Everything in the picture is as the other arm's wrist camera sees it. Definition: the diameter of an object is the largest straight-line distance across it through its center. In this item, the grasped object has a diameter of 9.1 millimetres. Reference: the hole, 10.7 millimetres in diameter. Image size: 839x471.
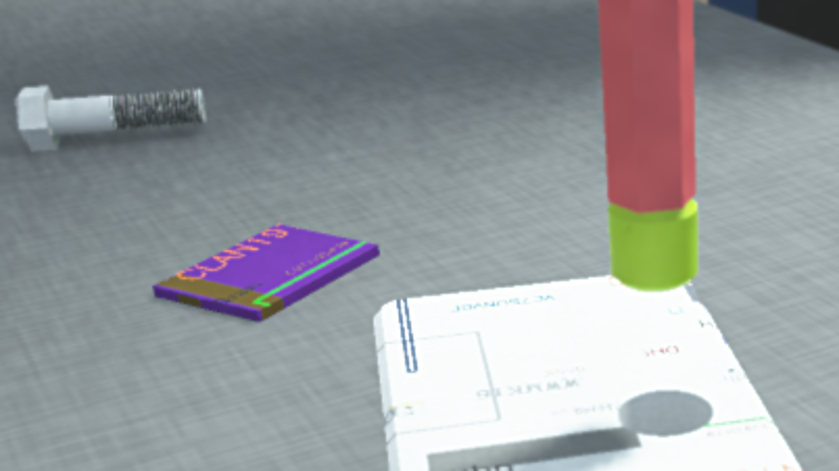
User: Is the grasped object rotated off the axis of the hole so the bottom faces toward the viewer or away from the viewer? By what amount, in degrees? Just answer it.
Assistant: 0°
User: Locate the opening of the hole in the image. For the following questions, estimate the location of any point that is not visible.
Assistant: (665, 412)
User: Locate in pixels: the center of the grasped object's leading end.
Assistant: (655, 278)
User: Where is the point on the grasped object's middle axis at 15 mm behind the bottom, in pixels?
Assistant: (650, 140)
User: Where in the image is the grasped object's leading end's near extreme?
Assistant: (655, 292)
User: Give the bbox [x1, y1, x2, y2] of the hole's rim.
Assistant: [617, 389, 713, 437]
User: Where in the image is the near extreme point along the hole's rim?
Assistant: (666, 437)
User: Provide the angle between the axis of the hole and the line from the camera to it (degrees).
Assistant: 61
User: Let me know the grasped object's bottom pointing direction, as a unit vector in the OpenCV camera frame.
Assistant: [0.01, 0.88, 0.47]
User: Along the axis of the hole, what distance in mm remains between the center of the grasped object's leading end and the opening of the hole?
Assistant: 16.2 mm
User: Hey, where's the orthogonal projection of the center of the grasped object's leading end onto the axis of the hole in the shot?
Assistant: (661, 277)
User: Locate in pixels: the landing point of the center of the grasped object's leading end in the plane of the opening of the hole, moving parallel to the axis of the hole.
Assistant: (659, 413)
